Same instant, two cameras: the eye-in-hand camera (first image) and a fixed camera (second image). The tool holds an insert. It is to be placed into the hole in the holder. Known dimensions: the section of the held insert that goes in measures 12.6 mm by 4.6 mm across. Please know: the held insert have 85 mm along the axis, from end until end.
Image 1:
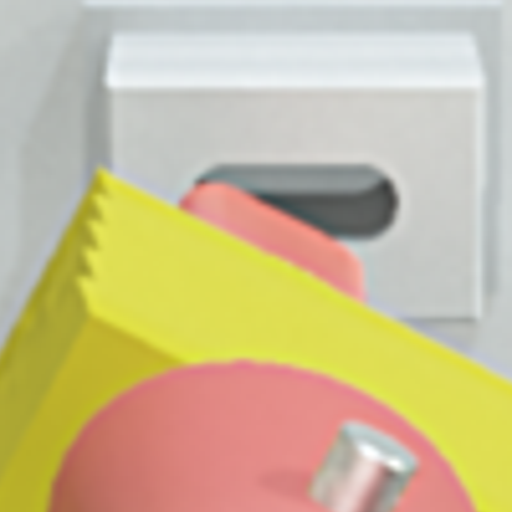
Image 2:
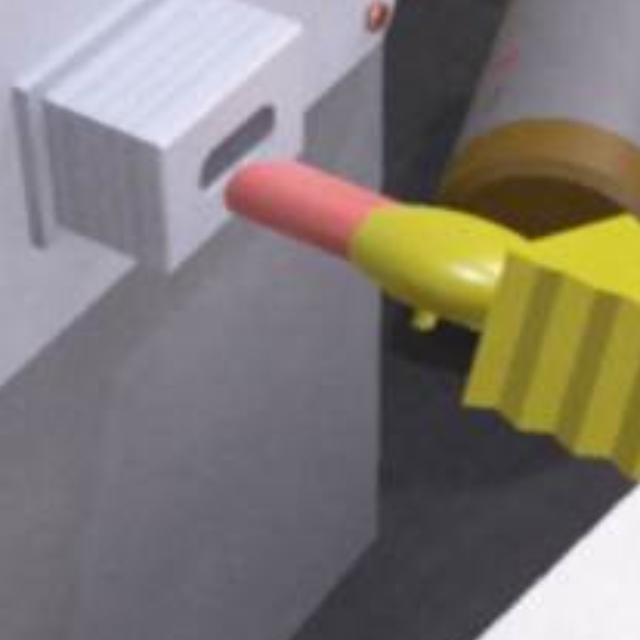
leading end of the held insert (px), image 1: (269, 246)
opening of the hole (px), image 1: (294, 203)
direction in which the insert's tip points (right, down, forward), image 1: [-0.01, -0.18, 0.98]
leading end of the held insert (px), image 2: (257, 184)
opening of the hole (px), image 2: (238, 148)
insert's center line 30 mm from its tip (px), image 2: (528, 295)
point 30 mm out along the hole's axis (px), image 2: (506, 256)
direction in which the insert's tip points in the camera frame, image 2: [-0.83, -0.34, 0.45]
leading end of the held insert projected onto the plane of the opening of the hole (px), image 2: (229, 172)
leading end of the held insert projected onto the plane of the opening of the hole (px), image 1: (269, 232)

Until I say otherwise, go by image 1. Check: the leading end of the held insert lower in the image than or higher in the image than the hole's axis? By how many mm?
lower, 2 mm

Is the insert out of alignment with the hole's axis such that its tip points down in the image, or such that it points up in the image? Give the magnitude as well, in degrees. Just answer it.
0.0 degrees

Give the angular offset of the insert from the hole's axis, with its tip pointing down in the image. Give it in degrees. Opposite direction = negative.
0.0

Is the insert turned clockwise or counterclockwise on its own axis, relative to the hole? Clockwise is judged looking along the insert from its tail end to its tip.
clockwise

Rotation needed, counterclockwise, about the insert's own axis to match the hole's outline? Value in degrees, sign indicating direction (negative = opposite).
28.1
